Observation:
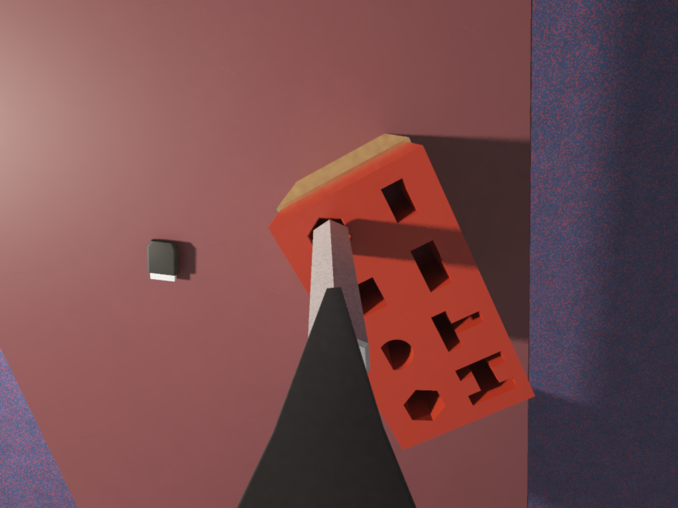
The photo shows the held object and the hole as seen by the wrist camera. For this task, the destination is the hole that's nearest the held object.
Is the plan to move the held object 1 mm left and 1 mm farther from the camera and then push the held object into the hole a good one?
No. Swing the held object's back end 3° left and 6° closer to the camera, pivoting on its tip. Roll it 23° counterclockwise, as seen from its back end. Then make that move, and slide it straight in.

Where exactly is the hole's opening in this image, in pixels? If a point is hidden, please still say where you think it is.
[329, 236]

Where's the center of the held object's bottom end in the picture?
[331, 237]

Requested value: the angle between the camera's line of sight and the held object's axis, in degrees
22

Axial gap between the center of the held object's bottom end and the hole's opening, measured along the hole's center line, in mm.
4 mm

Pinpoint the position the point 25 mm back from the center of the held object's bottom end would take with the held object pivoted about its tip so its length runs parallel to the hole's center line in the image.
[330, 251]

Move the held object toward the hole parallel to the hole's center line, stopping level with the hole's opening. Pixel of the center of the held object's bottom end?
[331, 235]
